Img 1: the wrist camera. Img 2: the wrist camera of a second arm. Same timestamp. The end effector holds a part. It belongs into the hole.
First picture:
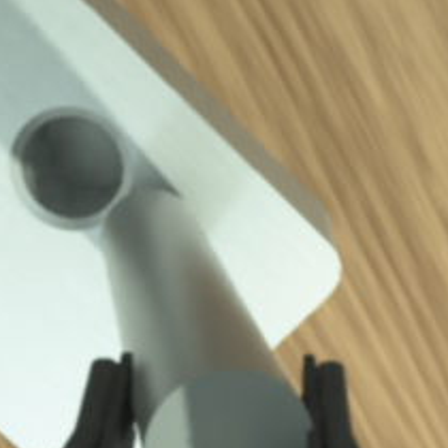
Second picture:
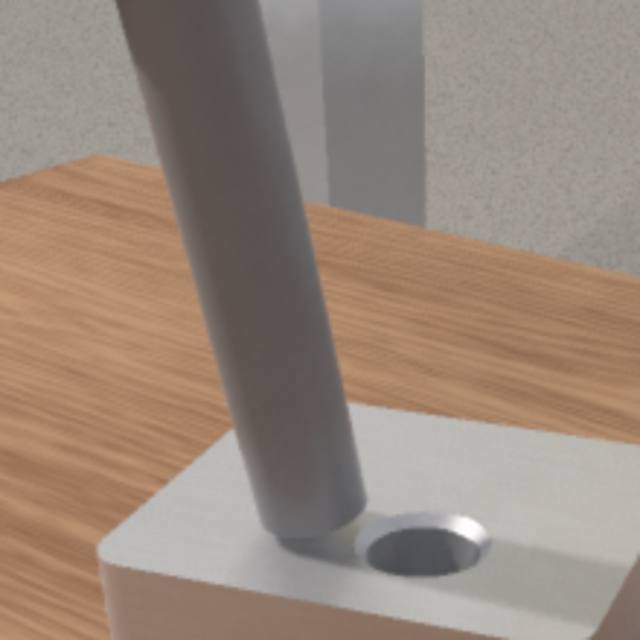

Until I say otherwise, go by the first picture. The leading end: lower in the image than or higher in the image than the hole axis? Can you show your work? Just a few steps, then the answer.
Leading end at [150, 239], hole at [70, 170]
Gap along the axis ≈ 4.5 mm
Pushed straight in, it lands at [152, 233]
Its miss has a component of 63.5 px down in the image
Scale that way ≈ 5.09 px/mm
Offset = 63.5 / 5.09 = 12.5 mm
So: Lower

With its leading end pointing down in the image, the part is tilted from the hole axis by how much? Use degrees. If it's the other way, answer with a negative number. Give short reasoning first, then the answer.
Leading end at [150, 239]
50 mm back along its center line: [177, 311]
If it were straight, that would be at [124, 317]
The difference has a component of 5.2 px up in the image
At about 6.15 px/mm, that's 5.2 / 6.15 = 0.8 mm
Its rear end leans asin(0.8 / 50) = 1° that way, so its leading end points down in the image
So: 1

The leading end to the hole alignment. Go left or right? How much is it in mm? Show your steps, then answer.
Leading end at [150, 239], hole at [70, 170]
Gap along the axis ≈ 4.5 mm
Pushed straight in, it lands at [152, 233]
Its miss has a component of 79.6 px right
Scale that way ≈ 5.1 px/mm
Offset = 79.6 / 5.1 = 15.6 mm
So: Left, 15.6 mm

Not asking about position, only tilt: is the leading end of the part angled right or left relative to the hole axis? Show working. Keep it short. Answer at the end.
Leading end at [150, 239]
50 mm back along its center line: [177, 311]
If it were straight, that would be at [124, 317]
The difference has a component of 52.9 px right
At about 6.4 px/mm, that's 52.9 / 6.4 = 8.3 mm
Its rear end leans asin(8.3 / 50) = 10° that way, so its leading end points left
So: Left
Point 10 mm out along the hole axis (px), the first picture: [63, 180]
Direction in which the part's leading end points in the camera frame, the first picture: [-0.14, -0.37, 0.92]
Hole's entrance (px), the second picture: [422, 543]
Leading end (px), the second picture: [313, 507]
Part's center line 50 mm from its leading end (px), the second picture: [243, 225]
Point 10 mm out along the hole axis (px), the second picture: [421, 490]
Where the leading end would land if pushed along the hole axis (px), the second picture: [314, 530]
